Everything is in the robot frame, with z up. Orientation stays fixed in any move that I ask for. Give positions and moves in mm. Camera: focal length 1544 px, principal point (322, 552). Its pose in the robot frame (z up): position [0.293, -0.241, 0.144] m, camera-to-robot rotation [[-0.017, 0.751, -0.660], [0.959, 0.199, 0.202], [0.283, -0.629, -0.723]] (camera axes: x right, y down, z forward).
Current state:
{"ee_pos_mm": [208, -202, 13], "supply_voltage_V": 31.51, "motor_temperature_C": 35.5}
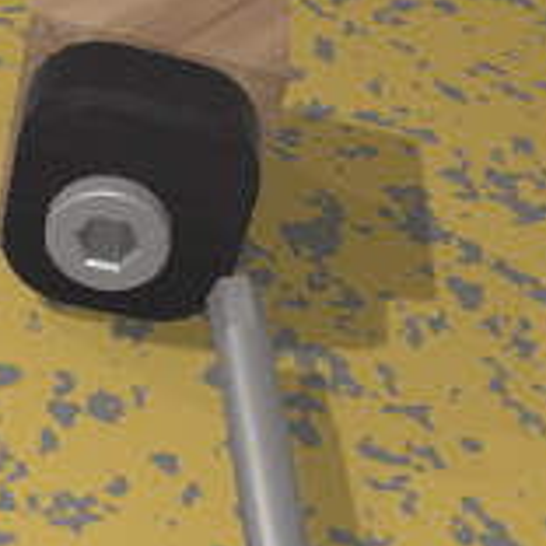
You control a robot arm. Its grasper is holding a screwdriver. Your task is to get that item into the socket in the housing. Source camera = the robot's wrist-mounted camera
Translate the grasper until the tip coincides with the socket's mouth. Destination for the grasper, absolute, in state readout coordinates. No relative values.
[208, -220, 16]
